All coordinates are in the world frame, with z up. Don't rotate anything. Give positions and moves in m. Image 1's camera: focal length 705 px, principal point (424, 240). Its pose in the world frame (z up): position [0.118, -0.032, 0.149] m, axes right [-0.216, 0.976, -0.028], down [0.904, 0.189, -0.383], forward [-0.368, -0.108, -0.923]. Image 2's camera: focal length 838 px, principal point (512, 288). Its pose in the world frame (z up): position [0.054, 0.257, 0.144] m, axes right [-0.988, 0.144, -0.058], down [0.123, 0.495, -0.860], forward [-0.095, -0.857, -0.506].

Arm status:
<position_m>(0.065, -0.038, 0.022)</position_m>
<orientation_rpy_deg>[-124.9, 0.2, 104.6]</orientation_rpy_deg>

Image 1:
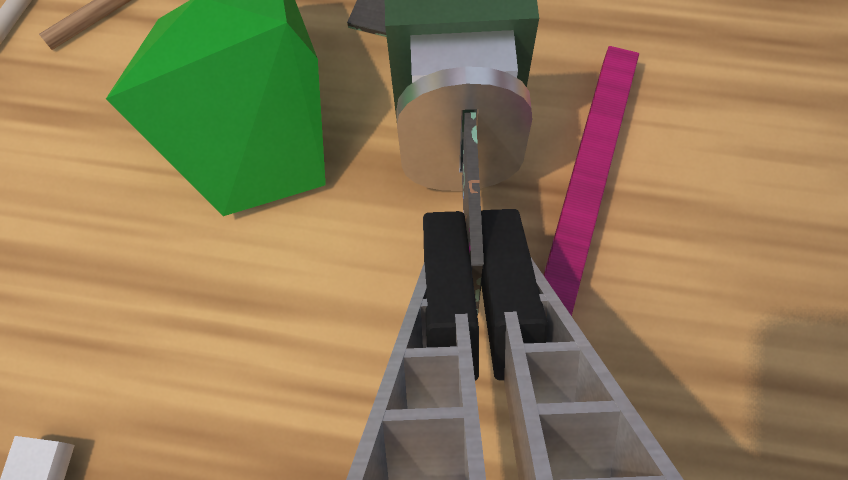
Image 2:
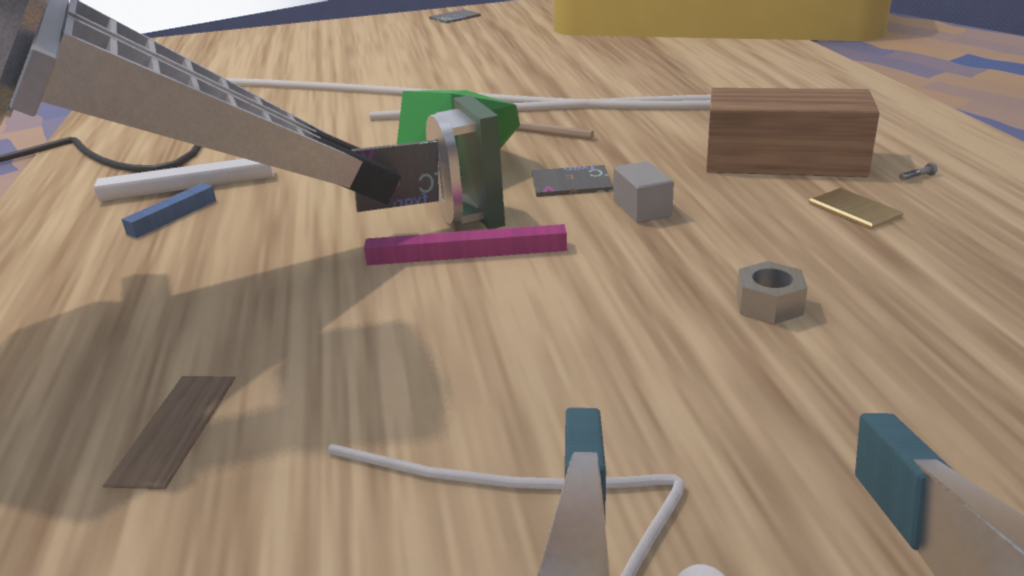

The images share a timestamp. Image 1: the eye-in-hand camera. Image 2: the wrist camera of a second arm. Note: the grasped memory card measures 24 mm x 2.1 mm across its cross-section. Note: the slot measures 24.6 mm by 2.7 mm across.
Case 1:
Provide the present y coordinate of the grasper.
-0.038 m
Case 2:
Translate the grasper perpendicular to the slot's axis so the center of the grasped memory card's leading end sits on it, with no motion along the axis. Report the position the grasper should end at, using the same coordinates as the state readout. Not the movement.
(0.065, -0.038, 0.022)
